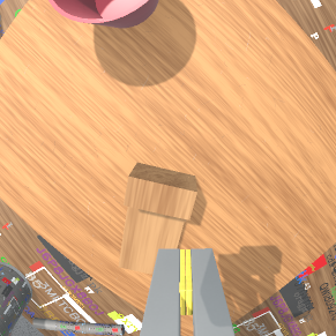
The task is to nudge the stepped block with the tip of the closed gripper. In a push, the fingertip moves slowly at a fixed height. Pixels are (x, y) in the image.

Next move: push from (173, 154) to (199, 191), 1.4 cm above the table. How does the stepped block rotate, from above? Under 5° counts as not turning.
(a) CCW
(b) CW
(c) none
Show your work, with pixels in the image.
In the image, it goes mostly down.
The center of mass is at (156, 212).
The push's line passes right of the center of mass.
Pushing down, right of the center of mass, turns it clockwise.
Answer: b
